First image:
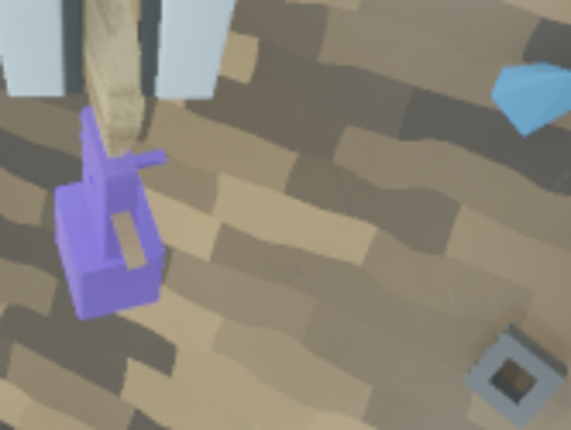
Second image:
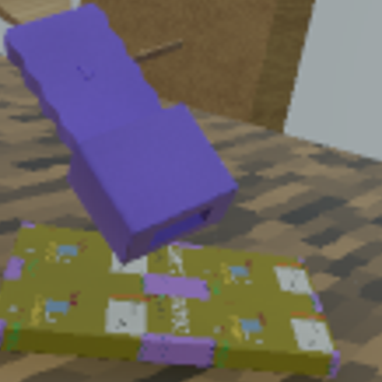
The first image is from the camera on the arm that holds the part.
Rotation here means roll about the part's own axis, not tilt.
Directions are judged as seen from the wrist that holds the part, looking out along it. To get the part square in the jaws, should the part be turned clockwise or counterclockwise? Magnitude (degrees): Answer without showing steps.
15.7 degrees clockwise

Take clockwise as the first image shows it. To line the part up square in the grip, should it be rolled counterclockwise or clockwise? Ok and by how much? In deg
15.7 degrees clockwise

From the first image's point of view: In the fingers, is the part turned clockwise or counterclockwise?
Counterclockwise

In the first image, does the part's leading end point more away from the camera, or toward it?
Away
